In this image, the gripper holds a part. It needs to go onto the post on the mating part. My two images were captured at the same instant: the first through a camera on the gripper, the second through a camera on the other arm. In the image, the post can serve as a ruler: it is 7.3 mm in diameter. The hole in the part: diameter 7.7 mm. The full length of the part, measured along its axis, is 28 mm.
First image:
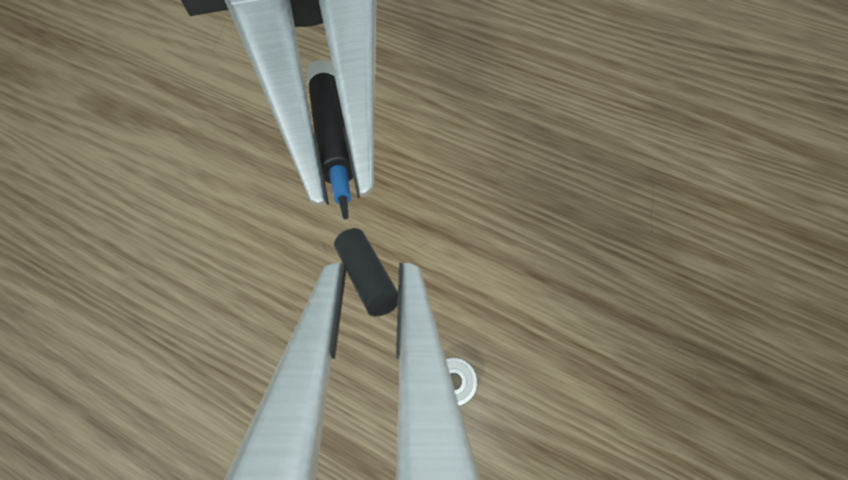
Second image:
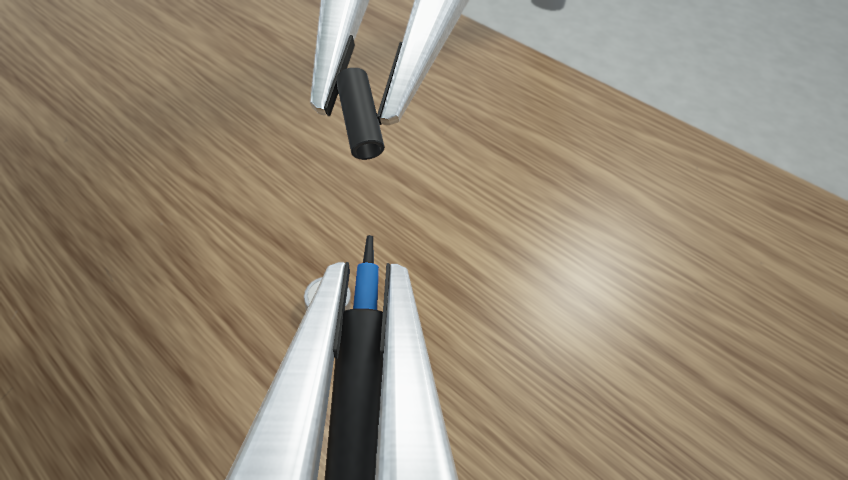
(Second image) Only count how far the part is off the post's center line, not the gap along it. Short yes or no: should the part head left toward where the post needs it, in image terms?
No
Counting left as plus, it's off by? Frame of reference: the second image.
2.4 mm
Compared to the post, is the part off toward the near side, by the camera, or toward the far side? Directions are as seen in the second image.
Toward the near side, 13.5 mm.
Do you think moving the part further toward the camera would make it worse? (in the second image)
Yes
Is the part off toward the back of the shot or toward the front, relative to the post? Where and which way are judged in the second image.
Toward the front
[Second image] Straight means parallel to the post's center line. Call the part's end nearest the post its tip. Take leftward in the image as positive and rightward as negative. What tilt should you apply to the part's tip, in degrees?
14°
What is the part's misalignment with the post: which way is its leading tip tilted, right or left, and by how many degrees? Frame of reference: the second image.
Right, 14 degrees
